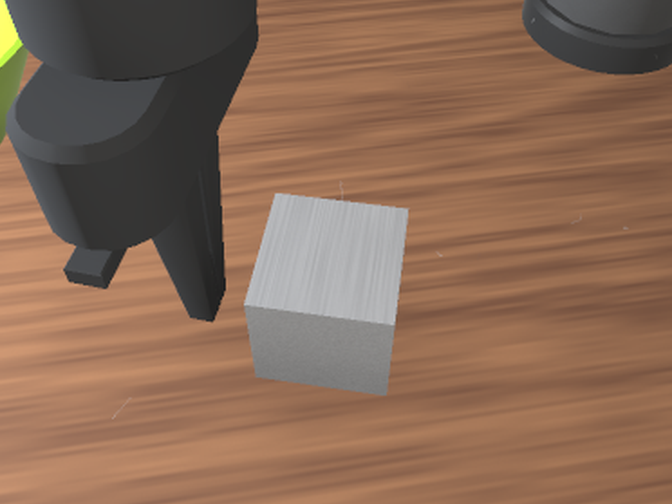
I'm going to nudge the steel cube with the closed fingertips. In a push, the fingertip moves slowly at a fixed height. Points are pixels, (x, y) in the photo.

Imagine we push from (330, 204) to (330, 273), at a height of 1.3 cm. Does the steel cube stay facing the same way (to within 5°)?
Yes.

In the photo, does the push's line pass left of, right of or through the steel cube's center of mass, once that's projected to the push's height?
Through it

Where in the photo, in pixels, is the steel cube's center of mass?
(331, 294)
